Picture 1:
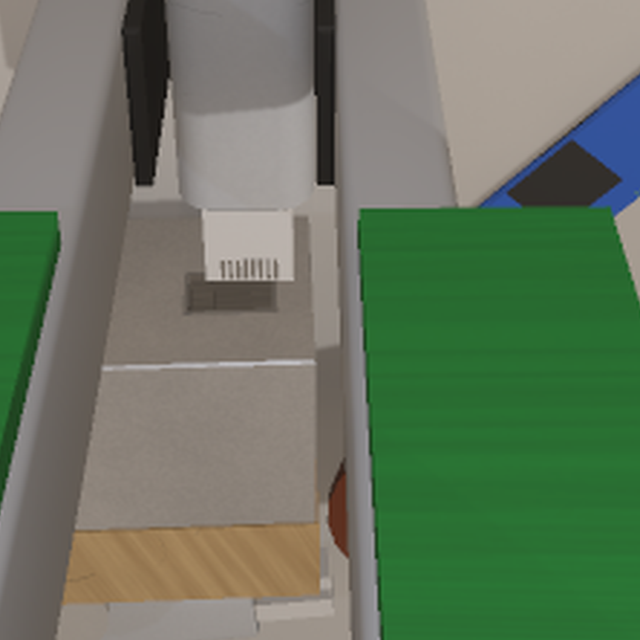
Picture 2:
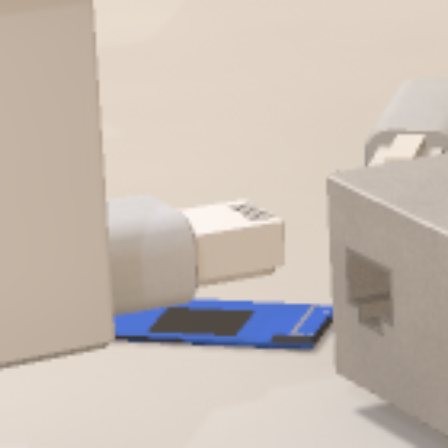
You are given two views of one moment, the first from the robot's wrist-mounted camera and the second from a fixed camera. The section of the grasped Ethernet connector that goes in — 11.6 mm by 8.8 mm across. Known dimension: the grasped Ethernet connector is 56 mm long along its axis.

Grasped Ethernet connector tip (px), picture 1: (250, 264)
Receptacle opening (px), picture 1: (230, 292)
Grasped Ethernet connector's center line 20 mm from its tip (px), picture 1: (246, 148)
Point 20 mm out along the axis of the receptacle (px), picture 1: (225, 186)
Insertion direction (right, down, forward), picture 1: [0.00, 0.86, 0.51]
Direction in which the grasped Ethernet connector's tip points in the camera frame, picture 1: [0.00, 0.85, 0.52]
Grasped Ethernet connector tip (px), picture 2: (266, 232)
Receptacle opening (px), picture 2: (369, 286)
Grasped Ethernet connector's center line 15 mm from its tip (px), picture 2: (171, 247)
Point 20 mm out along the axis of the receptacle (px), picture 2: (246, 310)
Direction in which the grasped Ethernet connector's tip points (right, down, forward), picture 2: [0.82, -0.23, 0.52]
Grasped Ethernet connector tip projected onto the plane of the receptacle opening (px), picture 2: (355, 215)
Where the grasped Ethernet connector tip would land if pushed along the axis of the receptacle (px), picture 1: (253, 341)

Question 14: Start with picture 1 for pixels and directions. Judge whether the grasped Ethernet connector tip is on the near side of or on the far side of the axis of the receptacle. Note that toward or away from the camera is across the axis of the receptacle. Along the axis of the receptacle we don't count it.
Near side

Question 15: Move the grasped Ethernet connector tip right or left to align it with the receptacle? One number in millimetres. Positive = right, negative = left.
-3.0

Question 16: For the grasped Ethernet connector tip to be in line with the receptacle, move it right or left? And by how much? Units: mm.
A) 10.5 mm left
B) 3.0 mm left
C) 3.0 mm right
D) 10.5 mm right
B

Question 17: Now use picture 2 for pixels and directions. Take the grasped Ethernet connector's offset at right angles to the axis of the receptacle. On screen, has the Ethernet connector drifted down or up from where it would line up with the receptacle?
Up

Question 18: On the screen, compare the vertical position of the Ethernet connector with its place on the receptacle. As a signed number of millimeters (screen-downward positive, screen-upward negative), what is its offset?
-10.4 mm
